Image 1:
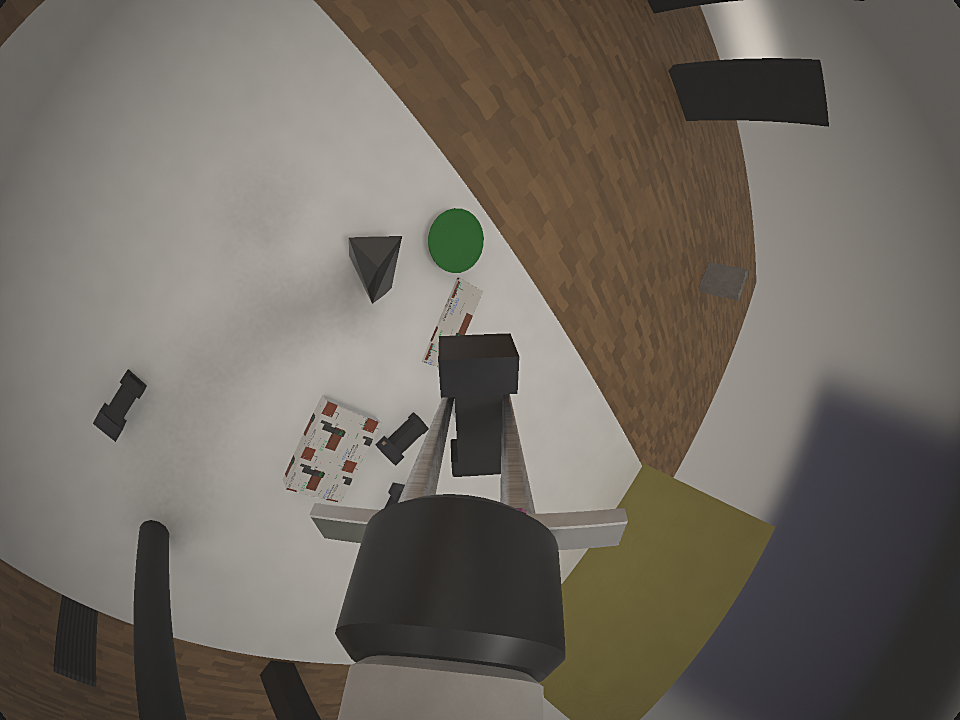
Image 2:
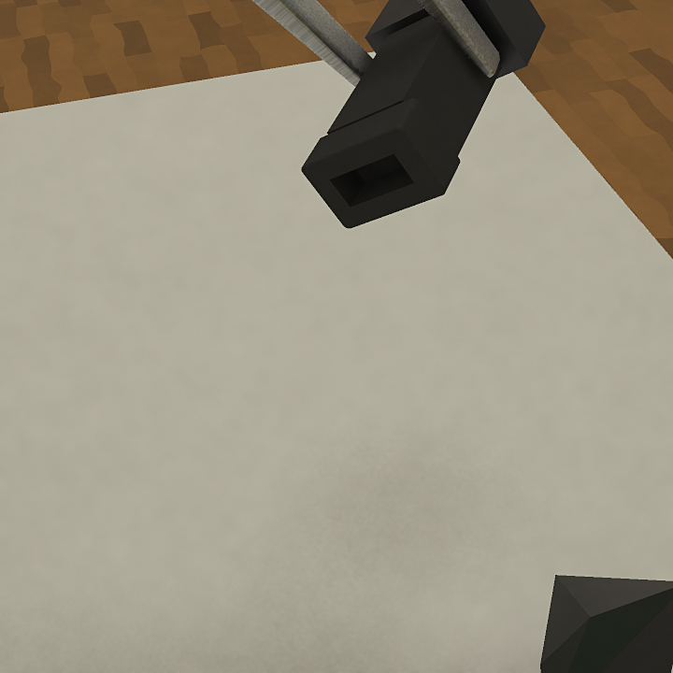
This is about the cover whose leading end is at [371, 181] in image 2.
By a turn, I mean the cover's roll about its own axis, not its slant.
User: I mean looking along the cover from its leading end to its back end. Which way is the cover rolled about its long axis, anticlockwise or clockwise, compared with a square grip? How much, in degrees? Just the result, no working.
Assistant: 8° clockwise
